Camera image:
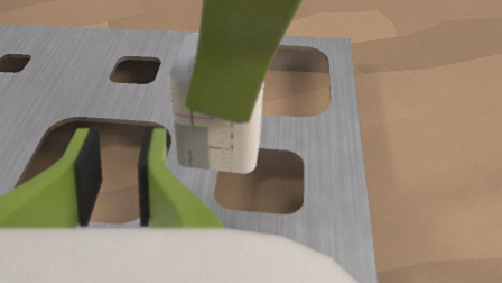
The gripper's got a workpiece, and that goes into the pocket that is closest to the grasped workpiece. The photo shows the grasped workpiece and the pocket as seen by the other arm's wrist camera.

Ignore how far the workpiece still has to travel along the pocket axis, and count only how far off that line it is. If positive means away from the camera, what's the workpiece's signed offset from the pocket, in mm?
-7 mm
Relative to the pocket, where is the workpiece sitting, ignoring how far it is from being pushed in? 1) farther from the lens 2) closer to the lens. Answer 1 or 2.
2
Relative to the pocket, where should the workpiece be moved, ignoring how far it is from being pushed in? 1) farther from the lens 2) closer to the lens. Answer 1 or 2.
1
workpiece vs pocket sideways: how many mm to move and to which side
13 mm, right
